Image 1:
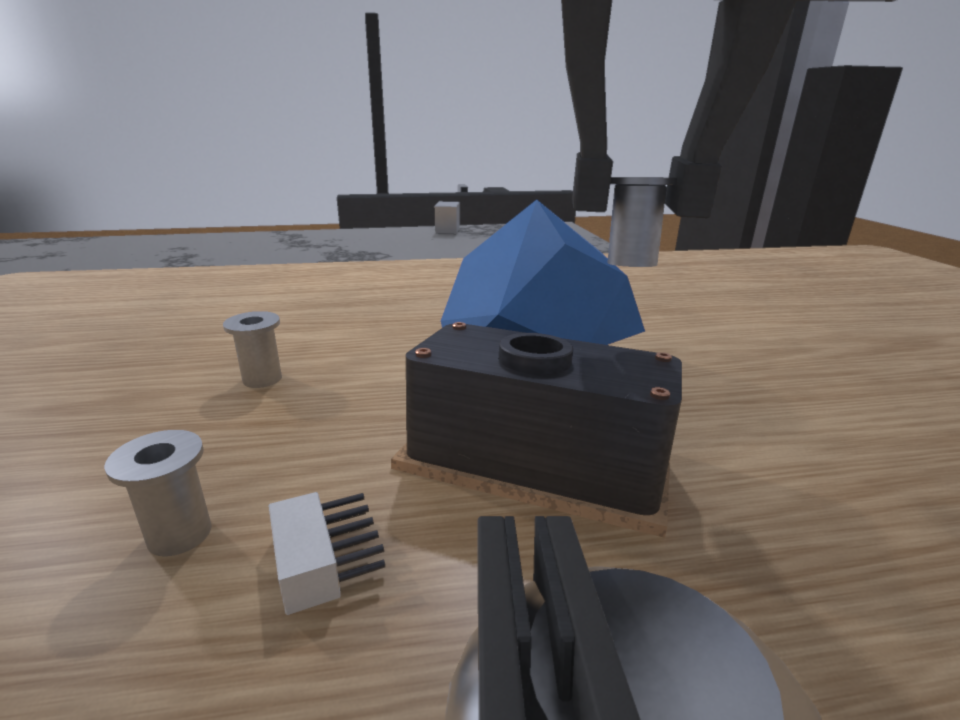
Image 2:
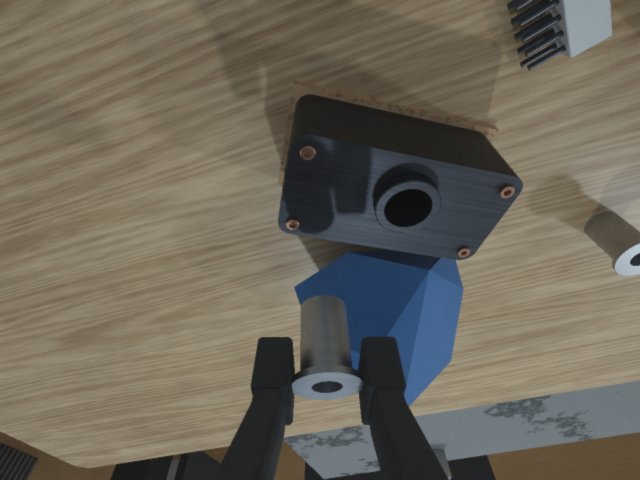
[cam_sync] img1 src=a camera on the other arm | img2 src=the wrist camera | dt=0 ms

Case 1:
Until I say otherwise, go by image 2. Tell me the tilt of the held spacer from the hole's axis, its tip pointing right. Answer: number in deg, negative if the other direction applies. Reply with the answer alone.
-1.2
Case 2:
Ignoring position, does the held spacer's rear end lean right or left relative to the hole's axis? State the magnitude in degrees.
right, 1.2°
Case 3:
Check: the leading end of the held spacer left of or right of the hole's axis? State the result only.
left
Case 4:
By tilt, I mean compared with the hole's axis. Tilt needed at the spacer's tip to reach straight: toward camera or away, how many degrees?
Away, 3.7°
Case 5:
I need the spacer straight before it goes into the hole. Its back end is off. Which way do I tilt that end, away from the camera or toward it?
Toward the camera.
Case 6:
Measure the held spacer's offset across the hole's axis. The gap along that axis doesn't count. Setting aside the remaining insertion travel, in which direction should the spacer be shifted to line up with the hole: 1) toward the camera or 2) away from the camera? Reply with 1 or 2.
1
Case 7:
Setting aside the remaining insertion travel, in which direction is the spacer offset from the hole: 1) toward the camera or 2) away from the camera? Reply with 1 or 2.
2
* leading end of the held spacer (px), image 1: (632, 263)
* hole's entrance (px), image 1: (536, 344)
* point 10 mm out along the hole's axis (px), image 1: (539, 312)
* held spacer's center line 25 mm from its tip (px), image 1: (640, 182)
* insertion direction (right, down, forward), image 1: [-0.04, 0.93, 0.36]
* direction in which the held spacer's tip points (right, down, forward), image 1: [-0.01, 0.95, 0.30]
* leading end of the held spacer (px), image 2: (323, 308)
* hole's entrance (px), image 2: (408, 208)
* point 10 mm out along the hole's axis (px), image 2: (414, 228)
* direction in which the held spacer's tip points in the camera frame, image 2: [-0.04, -0.72, 0.69]
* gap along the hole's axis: 20.9 mm
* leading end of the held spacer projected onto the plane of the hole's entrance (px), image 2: (322, 263)
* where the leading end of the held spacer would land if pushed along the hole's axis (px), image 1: (623, 325)
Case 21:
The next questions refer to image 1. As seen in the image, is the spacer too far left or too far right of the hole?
Too far right
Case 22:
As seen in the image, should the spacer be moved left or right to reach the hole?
Left
